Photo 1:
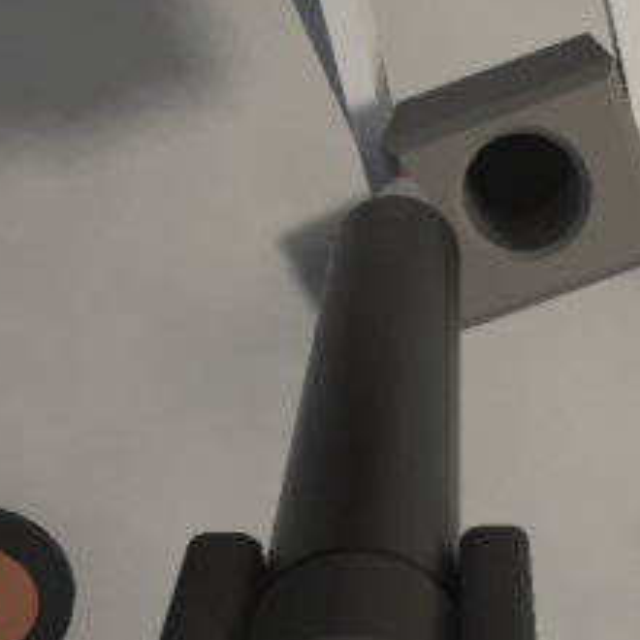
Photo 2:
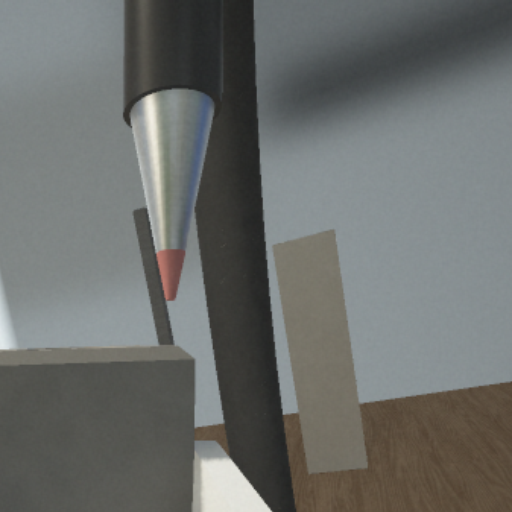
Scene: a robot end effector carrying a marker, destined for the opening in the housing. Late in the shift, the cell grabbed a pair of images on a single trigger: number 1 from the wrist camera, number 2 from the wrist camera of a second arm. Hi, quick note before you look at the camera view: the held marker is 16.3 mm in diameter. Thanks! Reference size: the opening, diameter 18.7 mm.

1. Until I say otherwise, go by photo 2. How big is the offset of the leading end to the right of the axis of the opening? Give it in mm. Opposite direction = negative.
17.0

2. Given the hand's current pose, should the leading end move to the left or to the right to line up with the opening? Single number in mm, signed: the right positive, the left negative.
-17.0

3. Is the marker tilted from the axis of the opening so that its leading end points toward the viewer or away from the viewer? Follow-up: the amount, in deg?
9° toward

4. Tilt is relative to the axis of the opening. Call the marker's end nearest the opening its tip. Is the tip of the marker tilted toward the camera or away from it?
toward

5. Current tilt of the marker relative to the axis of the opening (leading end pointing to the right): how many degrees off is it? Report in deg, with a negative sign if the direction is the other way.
-1

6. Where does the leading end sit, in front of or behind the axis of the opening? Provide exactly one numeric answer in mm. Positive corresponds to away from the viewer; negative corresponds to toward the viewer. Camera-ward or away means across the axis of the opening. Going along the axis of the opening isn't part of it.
-6.4
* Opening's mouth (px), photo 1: (522, 194)
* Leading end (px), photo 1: (404, 175)
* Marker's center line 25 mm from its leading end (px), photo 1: (398, 237)
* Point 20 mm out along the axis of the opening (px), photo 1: (527, 220)
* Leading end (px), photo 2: (170, 299)
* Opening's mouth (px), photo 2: (74, 348)
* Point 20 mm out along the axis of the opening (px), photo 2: (72, 234)
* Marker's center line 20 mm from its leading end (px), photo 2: (171, 180)
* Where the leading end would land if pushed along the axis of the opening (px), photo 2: (170, 345)
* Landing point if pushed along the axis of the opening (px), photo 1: (407, 166)

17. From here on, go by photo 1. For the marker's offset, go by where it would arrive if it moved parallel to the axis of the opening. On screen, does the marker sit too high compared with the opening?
Yes

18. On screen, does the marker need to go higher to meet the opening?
No
